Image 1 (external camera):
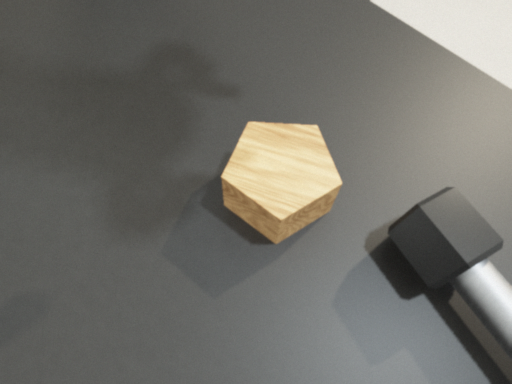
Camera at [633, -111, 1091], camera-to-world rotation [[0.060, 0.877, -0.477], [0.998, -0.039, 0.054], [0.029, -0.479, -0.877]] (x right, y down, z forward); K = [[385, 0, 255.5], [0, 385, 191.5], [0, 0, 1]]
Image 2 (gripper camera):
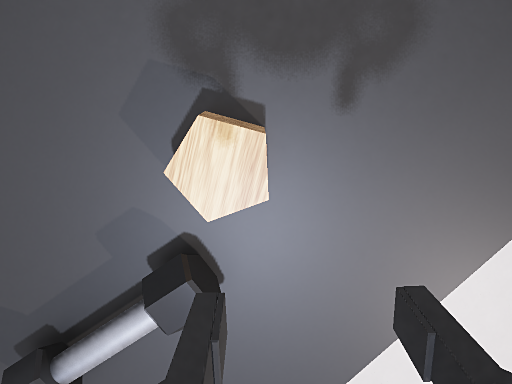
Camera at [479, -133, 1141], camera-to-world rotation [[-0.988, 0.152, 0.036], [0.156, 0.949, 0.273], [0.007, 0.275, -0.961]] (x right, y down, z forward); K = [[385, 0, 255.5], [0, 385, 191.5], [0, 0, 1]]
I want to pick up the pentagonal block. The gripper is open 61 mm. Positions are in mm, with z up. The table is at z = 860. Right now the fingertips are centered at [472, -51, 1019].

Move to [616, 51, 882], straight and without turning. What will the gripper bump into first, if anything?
The dumbbell

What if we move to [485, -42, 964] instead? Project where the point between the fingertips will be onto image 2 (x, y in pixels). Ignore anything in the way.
[269, 268]

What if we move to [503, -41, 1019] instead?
[230, 344]
